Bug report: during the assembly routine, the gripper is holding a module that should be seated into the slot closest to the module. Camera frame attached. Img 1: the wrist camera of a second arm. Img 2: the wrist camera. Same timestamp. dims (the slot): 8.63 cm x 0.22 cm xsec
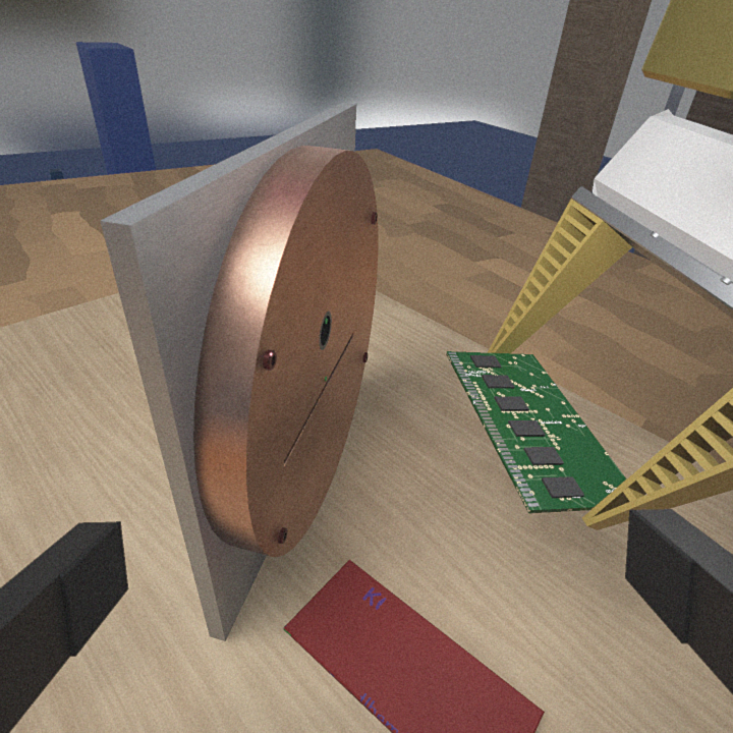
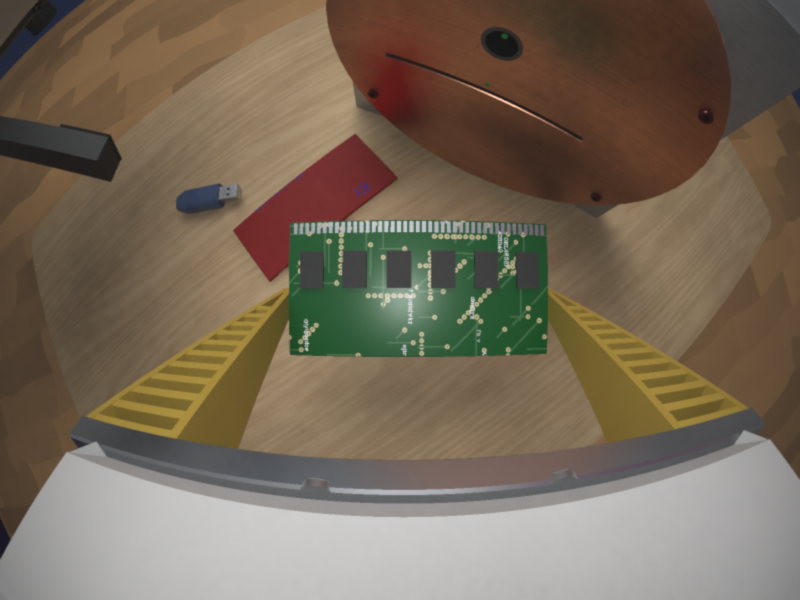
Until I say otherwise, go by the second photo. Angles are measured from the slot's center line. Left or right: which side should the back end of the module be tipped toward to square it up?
Left
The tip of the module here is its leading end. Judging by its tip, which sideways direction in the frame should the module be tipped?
Right
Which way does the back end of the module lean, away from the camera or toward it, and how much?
Away from the camera, 5 degrees.
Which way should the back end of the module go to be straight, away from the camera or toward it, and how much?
Toward the camera, 5 degrees.
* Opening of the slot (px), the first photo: (325, 387)
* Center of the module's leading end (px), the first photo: (480, 418)
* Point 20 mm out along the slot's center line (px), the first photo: (373, 396)
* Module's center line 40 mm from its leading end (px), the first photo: (571, 418)
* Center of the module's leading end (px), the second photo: (420, 220)
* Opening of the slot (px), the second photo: (484, 90)
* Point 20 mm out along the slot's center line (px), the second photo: (467, 125)
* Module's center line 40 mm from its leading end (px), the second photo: (420, 344)
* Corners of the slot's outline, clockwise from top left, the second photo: (388, 53), (580, 137), (578, 139), (388, 57)
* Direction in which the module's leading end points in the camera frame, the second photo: [0.00, -1.00, -0.01]
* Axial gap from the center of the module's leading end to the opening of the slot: 62.0 mm
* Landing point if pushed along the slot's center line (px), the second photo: (484, 90)
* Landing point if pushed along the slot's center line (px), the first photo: (325, 386)
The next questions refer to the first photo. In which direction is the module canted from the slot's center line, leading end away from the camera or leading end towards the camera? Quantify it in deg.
Towards, 24°
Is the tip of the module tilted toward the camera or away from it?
toward
